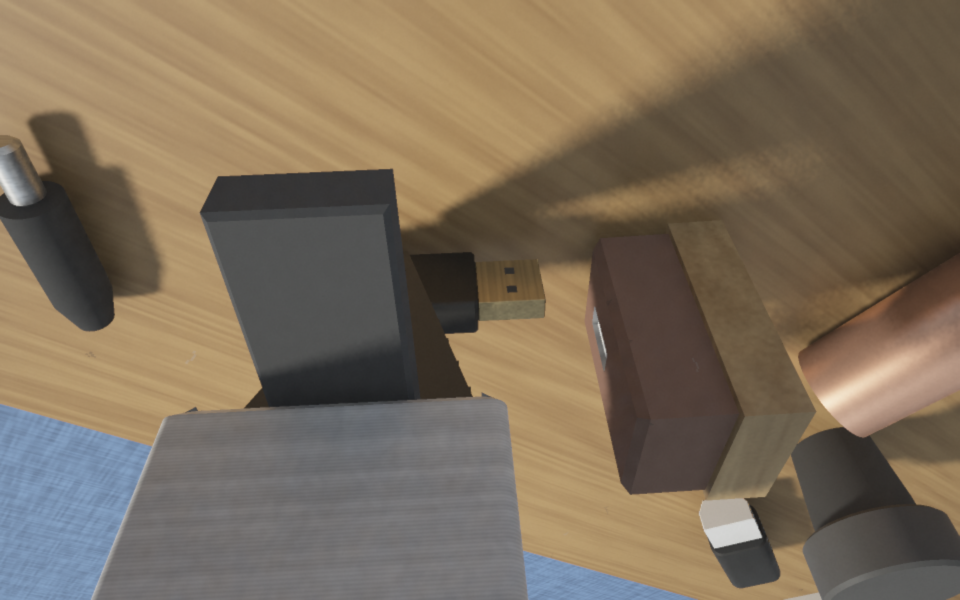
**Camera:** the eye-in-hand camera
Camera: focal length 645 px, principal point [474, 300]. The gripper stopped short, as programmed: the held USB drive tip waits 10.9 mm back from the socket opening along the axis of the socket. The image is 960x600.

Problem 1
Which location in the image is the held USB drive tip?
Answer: [541, 287]
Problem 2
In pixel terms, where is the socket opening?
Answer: [599, 338]
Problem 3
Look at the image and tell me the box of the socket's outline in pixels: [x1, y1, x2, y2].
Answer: [592, 304, 607, 373]
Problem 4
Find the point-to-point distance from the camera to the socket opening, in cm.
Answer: 12.6 cm
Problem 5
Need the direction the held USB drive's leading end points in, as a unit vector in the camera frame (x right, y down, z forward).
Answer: [1.00, -0.05, 0.02]
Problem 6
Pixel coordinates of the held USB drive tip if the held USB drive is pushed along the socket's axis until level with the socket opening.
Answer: [600, 283]
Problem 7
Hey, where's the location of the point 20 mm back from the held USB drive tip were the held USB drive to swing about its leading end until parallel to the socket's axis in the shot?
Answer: [433, 294]
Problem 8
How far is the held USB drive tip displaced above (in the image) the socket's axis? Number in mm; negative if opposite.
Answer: 10.2
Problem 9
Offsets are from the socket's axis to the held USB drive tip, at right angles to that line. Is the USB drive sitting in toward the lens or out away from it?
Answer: in
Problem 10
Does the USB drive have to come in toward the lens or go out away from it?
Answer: out
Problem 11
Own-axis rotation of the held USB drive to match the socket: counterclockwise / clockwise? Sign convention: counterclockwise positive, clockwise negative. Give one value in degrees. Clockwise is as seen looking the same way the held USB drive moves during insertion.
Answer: -5
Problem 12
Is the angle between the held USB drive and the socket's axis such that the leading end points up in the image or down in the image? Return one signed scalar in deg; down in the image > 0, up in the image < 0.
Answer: 1
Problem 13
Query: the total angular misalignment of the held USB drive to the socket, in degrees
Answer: 1 degree
